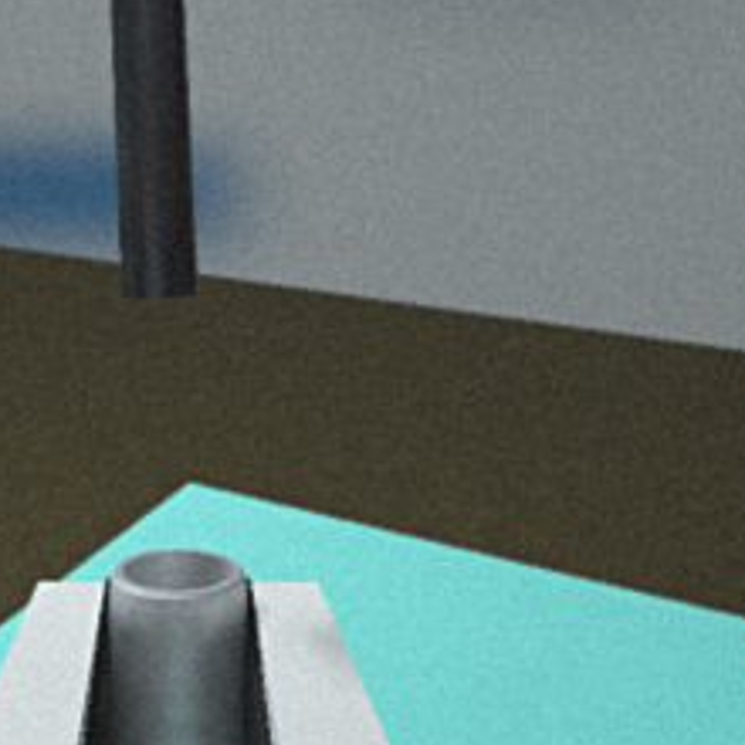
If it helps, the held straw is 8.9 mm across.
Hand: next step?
Swing the held straw's rear end 3 deg right and 3 deg away from the camera, pivoting on its tip. Move the held straw 2.0 mm right and 12.9 mm toward the camera. Then slide it straight in.
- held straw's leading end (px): (160, 293)
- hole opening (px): (178, 569)
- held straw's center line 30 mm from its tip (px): (148, 32)
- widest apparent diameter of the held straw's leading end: 77 px
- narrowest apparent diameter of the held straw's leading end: 12 px
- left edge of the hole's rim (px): (122, 569)
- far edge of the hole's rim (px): (177, 550)
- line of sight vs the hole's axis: 72 deg
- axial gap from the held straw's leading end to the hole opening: 25.3 mm
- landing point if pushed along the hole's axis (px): (159, 528)
